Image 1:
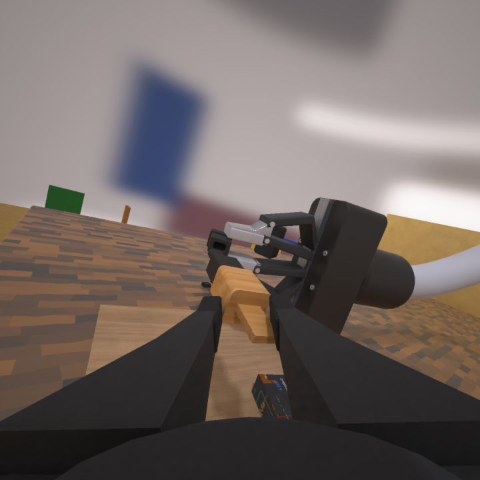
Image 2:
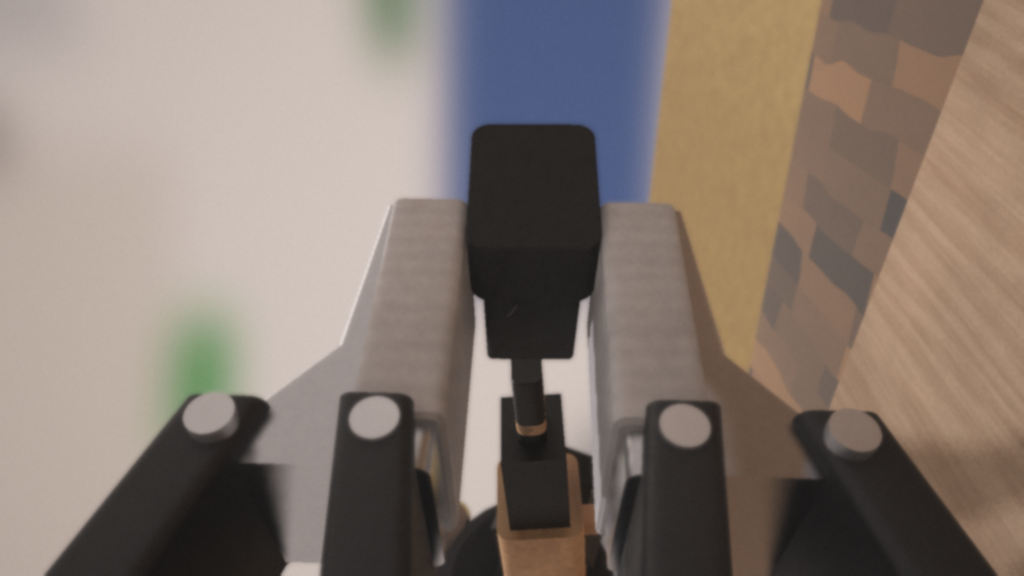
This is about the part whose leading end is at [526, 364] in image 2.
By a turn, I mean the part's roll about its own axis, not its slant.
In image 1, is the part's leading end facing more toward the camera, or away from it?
away
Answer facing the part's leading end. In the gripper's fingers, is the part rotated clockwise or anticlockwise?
anticlockwise
